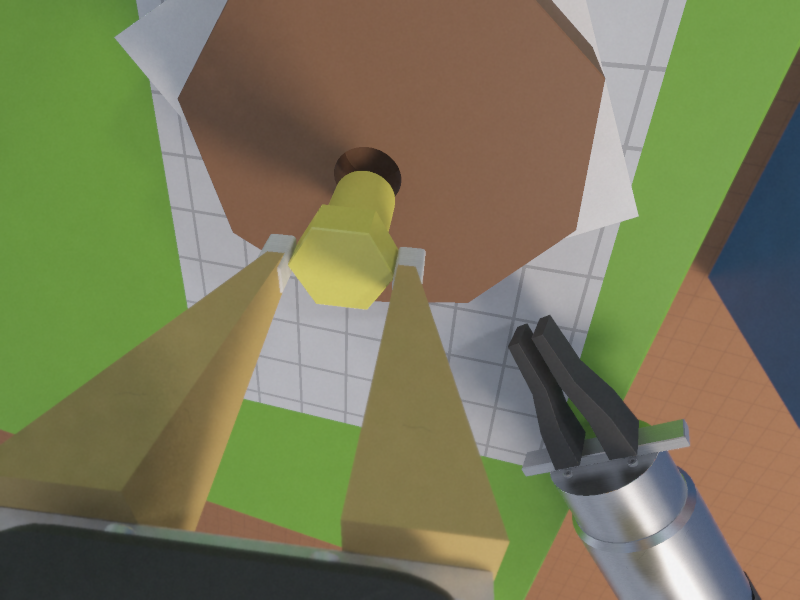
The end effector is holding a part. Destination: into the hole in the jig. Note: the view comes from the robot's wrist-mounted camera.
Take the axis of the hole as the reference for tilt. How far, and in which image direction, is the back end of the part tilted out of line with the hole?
2° to the left
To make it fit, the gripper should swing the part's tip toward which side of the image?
Left
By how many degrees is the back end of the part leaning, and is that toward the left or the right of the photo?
2°, toward the left.
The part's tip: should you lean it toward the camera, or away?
toward
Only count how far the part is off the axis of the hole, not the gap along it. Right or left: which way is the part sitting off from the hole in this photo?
right
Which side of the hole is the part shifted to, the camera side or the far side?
The far side, 4.0 mm.
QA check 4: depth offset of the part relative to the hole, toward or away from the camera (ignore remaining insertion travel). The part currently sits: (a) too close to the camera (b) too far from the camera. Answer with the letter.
b
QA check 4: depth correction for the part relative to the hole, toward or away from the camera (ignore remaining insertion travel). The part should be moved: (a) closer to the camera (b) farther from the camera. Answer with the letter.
a
